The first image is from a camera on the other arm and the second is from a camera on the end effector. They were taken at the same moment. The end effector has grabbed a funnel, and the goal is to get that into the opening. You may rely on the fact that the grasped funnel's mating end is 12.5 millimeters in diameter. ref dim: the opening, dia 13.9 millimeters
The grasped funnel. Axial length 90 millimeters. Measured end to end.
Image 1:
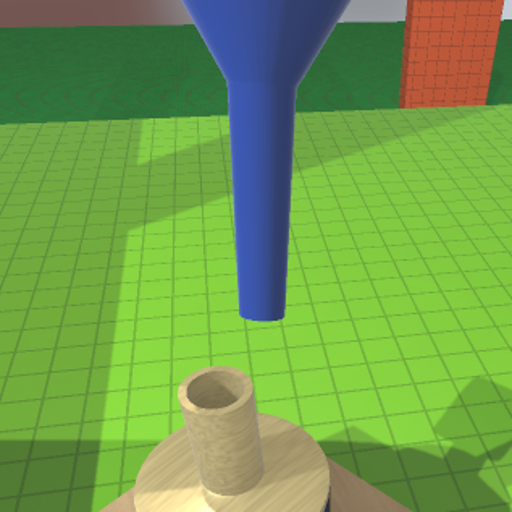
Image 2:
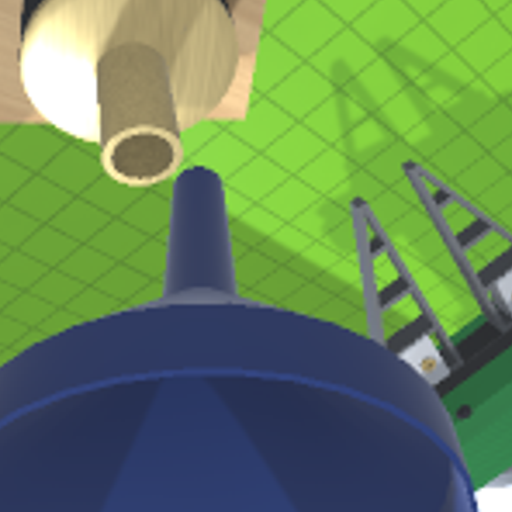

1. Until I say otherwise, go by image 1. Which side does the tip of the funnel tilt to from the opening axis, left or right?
Left

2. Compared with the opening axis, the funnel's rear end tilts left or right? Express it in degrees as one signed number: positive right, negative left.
7

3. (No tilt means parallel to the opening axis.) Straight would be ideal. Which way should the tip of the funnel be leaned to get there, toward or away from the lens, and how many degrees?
Away from the lens, 17°

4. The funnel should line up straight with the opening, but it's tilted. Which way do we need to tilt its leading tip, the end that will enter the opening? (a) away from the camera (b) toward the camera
a
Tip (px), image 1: (262, 314)
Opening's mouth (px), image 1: (215, 389)
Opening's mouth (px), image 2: (142, 156)
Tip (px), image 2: (198, 188)
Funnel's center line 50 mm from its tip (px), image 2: (201, 351)
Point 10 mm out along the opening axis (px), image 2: (147, 189)
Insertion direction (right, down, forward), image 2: [-0.13, -0.62, 0.77]
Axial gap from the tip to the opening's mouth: 19.9 mm
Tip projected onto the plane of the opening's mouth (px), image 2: (185, 122)
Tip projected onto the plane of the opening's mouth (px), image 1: (269, 384)

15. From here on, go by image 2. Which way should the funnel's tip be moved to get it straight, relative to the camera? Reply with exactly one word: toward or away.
toward

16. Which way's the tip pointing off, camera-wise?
Away from the camera.
